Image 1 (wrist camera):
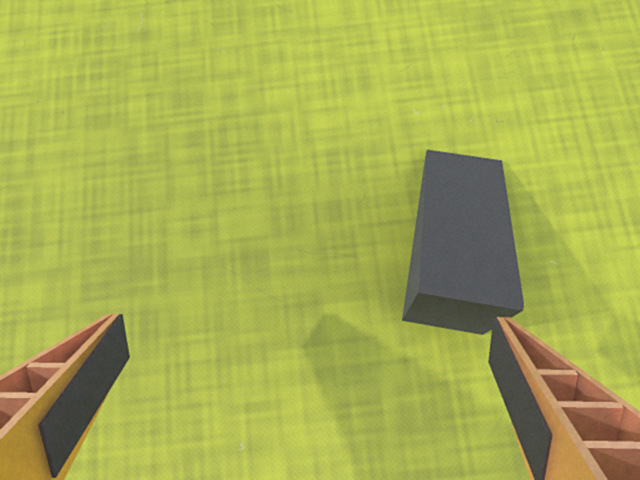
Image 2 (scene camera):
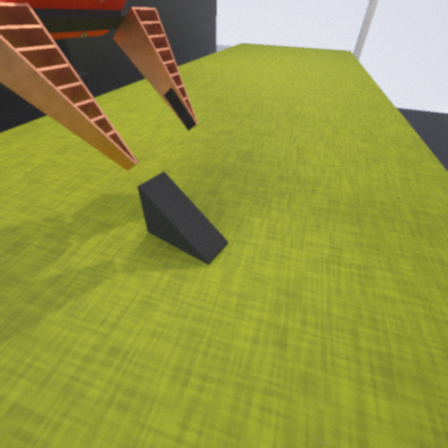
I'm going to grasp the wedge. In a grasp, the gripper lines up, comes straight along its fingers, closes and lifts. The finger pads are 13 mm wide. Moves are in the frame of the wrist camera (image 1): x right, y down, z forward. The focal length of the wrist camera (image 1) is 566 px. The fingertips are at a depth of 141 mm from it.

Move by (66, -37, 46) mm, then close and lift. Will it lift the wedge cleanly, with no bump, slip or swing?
Yes

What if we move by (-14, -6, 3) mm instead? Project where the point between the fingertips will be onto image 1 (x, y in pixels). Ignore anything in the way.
(249, 310)

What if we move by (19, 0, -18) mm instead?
(392, 352)

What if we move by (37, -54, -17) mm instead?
(471, 105)

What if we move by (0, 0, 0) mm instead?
(305, 337)
